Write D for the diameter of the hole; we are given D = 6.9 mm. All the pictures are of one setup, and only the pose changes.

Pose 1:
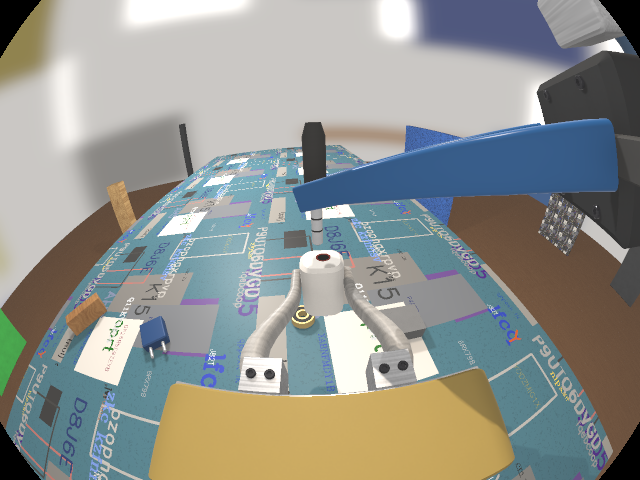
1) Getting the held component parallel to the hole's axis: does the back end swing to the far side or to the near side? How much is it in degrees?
Far side, 4.3°

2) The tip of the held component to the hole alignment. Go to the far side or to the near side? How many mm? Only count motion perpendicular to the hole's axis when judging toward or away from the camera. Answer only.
Near side, 1.4 mm
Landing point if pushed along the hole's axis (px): [318, 256]
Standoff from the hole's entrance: 8.9 mm

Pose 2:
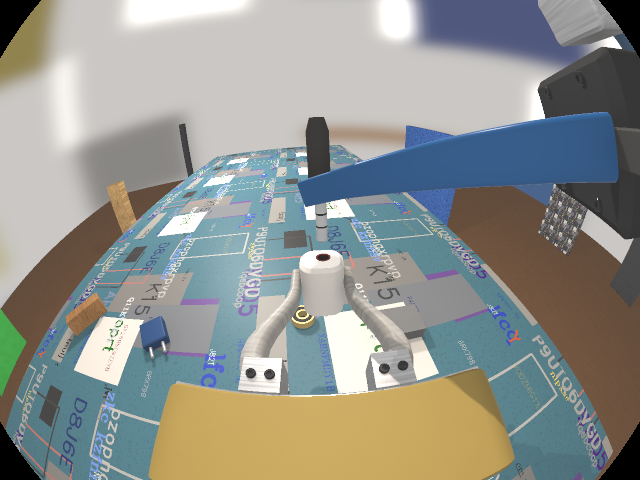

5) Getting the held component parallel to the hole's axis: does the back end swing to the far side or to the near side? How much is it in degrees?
0.0°

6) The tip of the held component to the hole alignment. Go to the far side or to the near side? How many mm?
Near side, 0.1 mm
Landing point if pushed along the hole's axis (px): [323, 257]
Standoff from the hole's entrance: 11.3 mm

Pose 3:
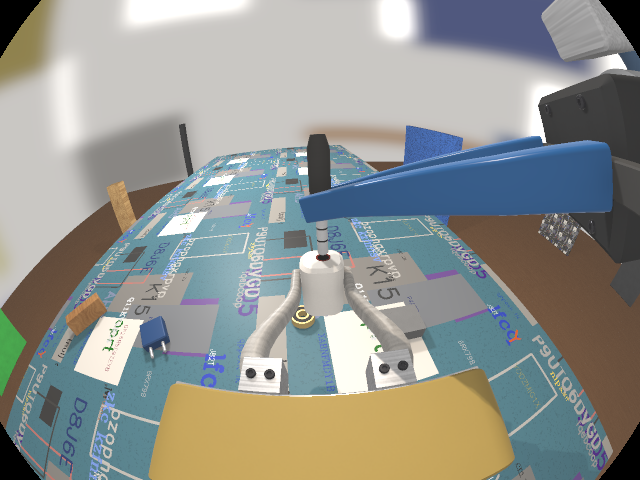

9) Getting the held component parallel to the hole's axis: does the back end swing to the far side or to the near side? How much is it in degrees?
0.0°

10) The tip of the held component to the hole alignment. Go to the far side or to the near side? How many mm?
0.0 mm
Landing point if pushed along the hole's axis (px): [323, 257]
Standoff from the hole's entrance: 2.7 mm

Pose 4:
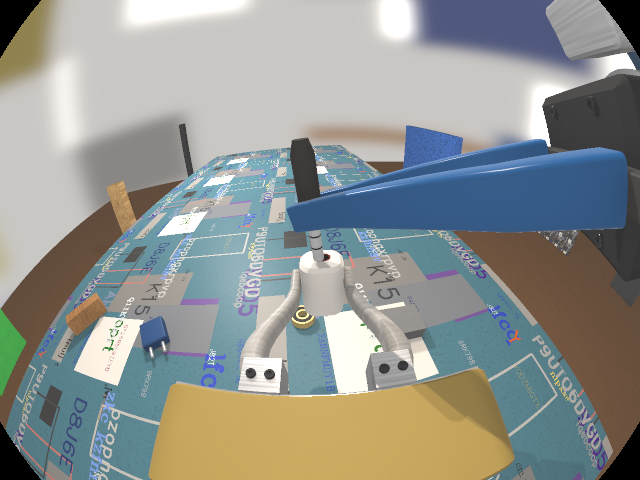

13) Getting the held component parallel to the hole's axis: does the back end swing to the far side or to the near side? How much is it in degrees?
Far side, 4.6°

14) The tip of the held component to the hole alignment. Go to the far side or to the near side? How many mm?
Far side, 4.6 mm
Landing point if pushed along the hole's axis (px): [319, 261]
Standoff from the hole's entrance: 1.4 mm

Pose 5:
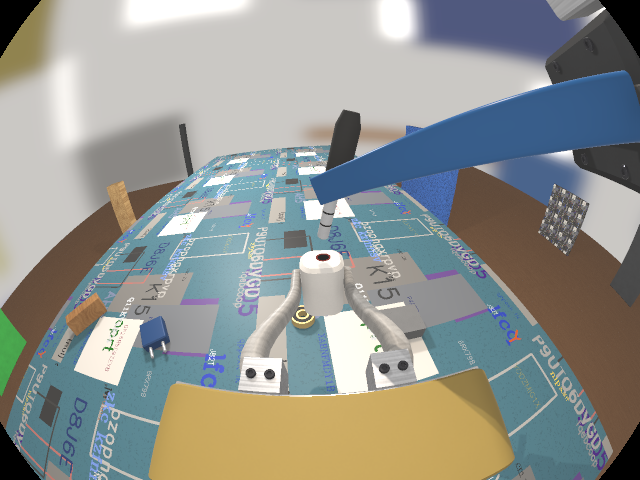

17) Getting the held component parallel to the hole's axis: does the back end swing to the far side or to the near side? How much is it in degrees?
Far side, 9.6°

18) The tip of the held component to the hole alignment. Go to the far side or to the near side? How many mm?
Far side, 3.7 mm
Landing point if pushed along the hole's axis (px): [323, 260]
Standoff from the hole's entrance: 15.3 mm

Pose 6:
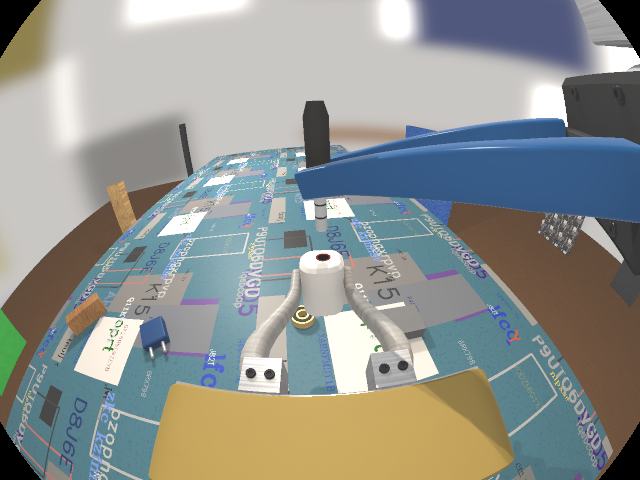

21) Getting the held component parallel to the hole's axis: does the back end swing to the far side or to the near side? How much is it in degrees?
Far side, 8.8°

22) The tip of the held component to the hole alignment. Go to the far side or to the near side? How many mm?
Far side, 2.6 mm
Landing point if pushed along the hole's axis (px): [323, 259]
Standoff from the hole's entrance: 19.0 mm

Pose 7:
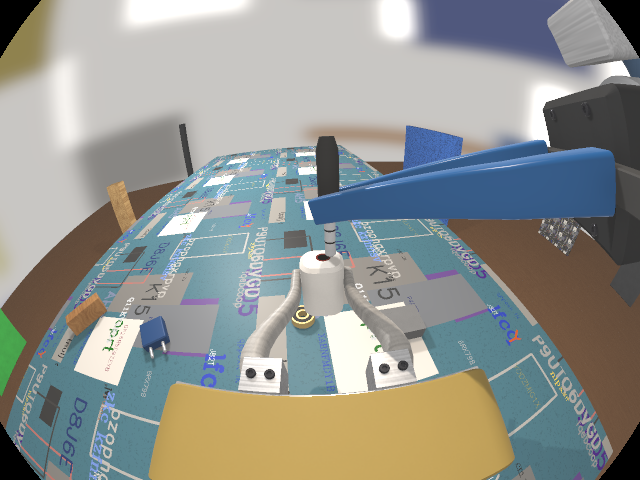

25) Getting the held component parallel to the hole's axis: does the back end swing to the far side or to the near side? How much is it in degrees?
0.0°
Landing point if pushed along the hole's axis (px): [330, 257]
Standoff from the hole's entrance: 1.4 mm
